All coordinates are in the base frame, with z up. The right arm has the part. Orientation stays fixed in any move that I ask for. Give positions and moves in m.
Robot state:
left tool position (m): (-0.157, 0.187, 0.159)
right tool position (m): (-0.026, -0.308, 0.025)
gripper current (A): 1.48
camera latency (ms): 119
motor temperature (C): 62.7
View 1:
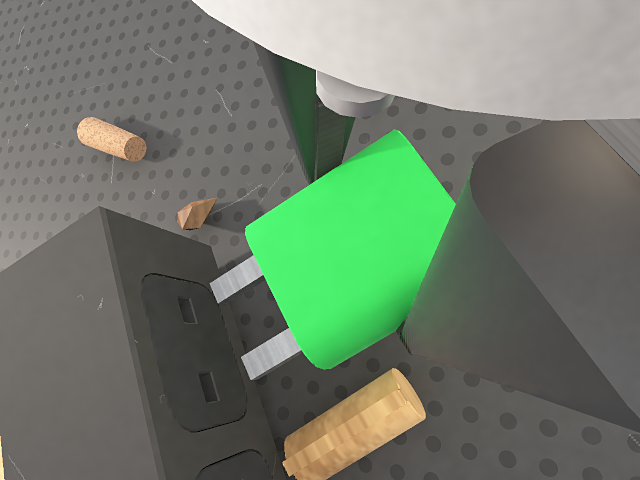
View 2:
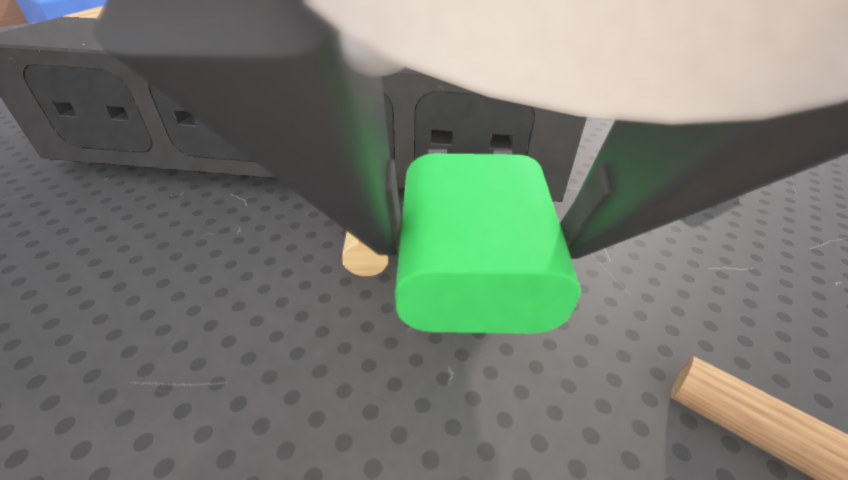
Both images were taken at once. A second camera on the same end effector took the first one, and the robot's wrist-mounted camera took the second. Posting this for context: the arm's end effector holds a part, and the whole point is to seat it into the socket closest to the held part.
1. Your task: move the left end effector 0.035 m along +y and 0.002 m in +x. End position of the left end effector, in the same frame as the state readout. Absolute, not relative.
(-0.155, 0.222, 0.159)
